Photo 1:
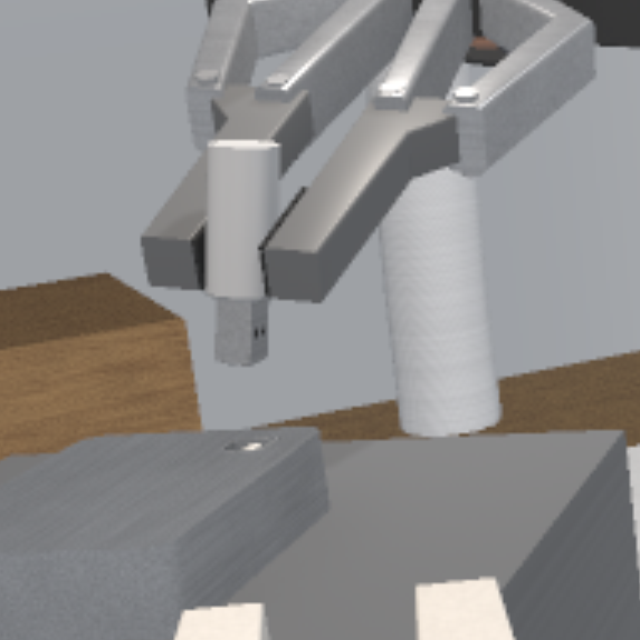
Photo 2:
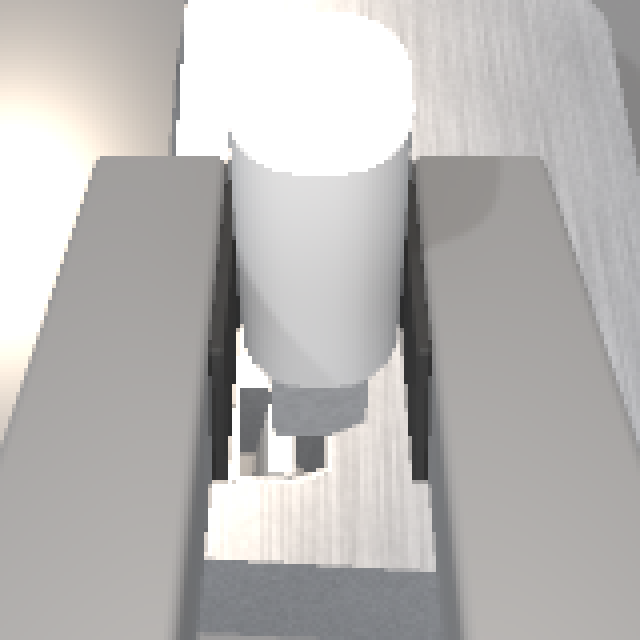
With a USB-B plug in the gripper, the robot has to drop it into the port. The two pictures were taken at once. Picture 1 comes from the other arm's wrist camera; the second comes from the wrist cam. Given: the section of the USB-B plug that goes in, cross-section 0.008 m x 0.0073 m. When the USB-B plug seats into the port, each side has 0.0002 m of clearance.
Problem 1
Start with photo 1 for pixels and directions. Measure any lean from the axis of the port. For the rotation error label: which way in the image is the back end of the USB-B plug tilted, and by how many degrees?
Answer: Right, 9°
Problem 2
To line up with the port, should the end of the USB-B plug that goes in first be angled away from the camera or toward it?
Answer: toward
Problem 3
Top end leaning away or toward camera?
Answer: toward
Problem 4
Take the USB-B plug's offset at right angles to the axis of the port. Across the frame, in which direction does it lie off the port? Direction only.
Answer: right
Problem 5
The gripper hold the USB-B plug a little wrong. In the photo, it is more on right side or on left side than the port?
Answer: Right side
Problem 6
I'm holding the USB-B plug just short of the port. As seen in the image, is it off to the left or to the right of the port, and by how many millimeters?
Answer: To the right, 0.7 mm
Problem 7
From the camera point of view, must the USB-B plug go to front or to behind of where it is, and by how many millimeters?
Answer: To front, 3.9 mm
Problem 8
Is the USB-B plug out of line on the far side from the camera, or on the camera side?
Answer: On the far side from the camera, 3.9 mm.
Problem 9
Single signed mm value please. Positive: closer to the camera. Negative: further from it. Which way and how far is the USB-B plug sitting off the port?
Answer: -3.9
